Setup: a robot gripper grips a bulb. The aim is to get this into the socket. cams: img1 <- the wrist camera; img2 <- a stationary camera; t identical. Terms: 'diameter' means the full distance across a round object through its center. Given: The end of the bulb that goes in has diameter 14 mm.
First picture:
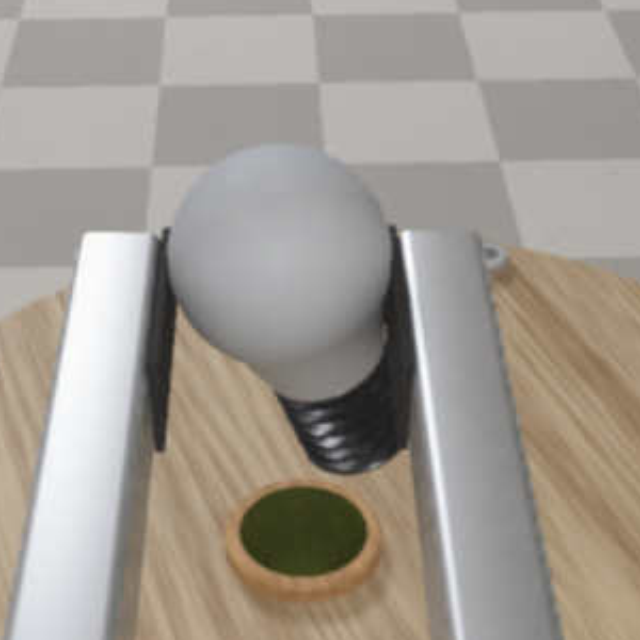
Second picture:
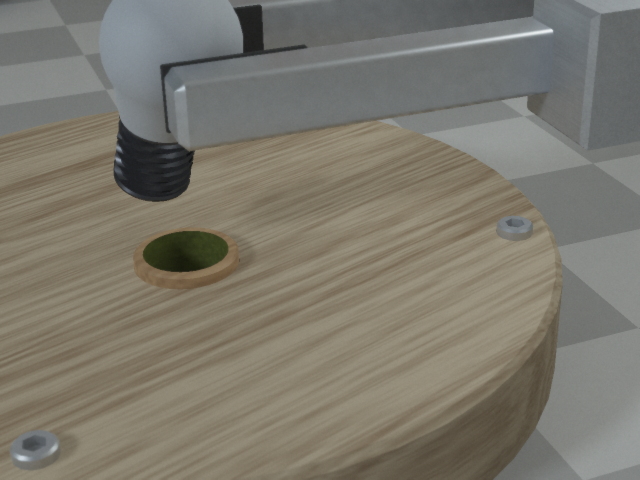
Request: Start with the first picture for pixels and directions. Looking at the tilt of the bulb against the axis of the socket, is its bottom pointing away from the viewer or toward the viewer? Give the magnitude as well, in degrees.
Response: away, 9 degrees
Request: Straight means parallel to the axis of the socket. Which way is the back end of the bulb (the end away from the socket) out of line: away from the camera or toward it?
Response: Toward it
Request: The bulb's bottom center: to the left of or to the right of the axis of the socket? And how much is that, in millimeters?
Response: right, 6.4 mm
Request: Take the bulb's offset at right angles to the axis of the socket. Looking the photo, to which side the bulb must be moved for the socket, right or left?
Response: Left
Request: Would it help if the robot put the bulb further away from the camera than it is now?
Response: No
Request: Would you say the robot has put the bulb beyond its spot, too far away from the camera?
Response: Yes
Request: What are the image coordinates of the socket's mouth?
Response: (303, 530)
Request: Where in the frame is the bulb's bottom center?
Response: (359, 431)
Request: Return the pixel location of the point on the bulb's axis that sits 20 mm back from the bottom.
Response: (306, 315)
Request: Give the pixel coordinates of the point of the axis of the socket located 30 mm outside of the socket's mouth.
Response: (304, 330)
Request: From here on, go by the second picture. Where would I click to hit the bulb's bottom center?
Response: (151, 177)
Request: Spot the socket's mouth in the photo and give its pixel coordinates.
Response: (185, 250)
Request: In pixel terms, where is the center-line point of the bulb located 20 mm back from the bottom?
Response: (164, 88)
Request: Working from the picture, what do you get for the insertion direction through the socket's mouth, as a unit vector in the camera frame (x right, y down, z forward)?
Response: [0.02, 0.88, 0.47]
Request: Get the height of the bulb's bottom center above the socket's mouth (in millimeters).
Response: 12.4 mm
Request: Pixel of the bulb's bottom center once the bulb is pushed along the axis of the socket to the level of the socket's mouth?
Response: (157, 238)
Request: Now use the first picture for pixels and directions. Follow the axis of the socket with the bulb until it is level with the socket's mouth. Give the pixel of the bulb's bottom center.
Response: (356, 508)
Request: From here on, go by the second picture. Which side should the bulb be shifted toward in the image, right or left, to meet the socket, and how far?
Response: Right, 4.9 mm
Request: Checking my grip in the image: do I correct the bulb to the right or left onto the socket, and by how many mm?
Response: Right, 4.9 mm
